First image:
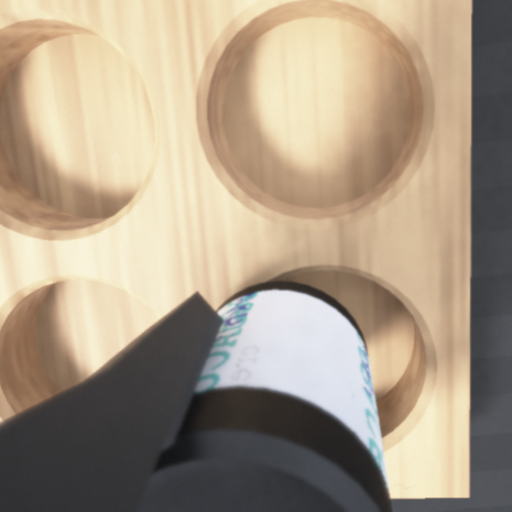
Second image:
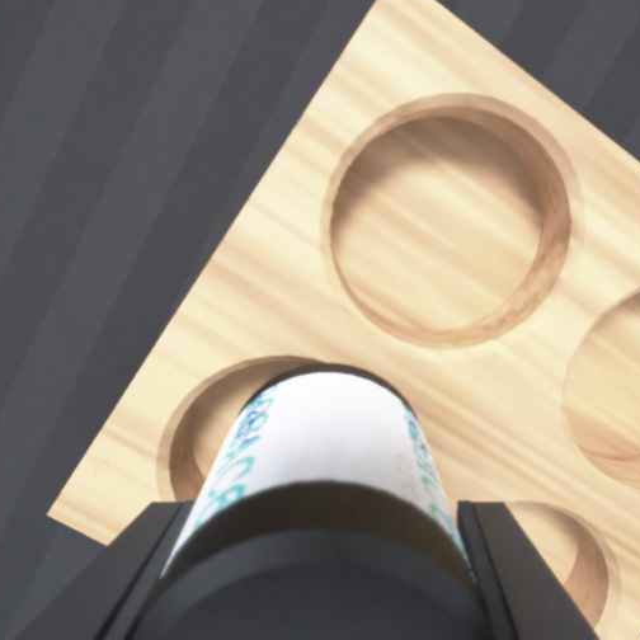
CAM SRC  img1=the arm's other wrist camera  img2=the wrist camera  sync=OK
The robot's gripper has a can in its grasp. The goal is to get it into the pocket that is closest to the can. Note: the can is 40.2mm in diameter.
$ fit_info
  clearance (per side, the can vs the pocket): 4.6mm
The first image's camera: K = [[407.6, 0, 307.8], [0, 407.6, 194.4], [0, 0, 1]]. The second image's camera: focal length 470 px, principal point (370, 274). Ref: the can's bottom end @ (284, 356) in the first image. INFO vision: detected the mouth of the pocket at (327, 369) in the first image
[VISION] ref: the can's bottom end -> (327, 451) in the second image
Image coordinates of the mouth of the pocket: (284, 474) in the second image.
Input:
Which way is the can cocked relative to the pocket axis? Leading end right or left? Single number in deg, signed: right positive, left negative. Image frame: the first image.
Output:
1
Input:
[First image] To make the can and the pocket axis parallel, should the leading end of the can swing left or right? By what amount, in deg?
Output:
1 degree left
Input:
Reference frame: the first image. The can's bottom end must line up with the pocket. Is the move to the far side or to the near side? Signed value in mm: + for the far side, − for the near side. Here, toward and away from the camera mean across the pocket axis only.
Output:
2.9
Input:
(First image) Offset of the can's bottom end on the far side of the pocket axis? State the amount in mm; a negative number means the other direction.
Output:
-2.9
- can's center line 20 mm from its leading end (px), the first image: (272, 413)
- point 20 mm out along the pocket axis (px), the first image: (327, 427)
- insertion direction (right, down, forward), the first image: [0.05, -0.15, 0.99]
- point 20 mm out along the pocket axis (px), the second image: (270, 544)
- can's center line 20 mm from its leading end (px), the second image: (324, 515)
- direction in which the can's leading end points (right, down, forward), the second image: [-0.06, -0.16, 0.98]
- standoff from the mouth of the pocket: 1.4 mm
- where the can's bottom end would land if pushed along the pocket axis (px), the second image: (327, 447)
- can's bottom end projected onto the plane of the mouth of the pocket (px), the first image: (284, 353)
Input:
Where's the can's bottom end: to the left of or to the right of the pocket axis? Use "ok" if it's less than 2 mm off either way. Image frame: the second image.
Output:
right
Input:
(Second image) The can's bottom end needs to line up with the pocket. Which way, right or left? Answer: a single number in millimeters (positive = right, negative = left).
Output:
-8.4
